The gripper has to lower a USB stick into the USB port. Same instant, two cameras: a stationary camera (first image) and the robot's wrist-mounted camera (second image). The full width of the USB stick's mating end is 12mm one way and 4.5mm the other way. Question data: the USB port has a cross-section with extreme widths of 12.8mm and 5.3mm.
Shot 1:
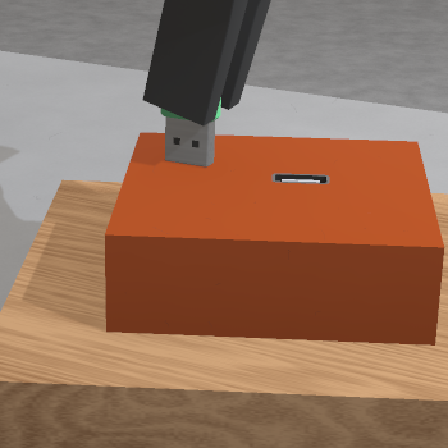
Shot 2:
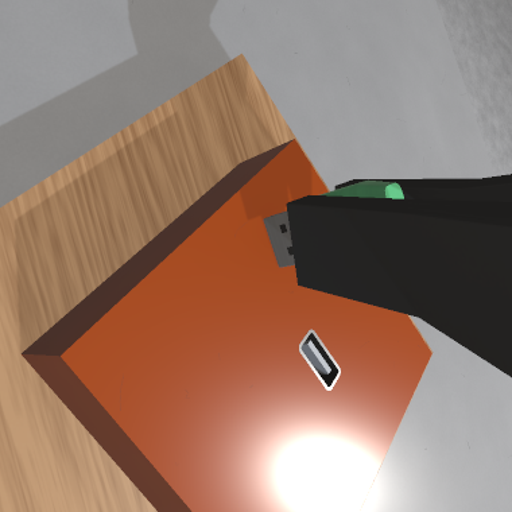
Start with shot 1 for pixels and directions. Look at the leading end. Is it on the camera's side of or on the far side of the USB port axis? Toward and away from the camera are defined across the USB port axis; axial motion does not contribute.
Far side
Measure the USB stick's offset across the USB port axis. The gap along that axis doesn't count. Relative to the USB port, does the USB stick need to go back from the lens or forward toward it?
Forward toward the lens, 10.0 mm.
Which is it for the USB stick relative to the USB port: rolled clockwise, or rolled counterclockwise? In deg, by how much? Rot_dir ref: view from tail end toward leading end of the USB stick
Clockwise, 21°
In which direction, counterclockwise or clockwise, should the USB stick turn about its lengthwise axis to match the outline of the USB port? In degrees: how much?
Counterclockwise, 21°
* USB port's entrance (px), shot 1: (300, 178)
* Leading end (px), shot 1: (189, 161)
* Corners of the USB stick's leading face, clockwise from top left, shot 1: (164, 160), (171, 156), (214, 163), (207, 167)
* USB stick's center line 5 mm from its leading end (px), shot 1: (189, 143)
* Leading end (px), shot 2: (276, 240)
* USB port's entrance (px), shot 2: (320, 360)
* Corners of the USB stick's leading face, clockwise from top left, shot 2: (262, 219), (275, 214), (291, 262), (278, 268)
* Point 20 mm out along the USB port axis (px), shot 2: (389, 362)
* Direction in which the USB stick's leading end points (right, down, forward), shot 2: [-0.65, 0.23, 0.72]
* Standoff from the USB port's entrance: 0.2 mm
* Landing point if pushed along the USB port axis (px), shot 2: (276, 241)
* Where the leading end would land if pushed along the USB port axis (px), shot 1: (189, 162)
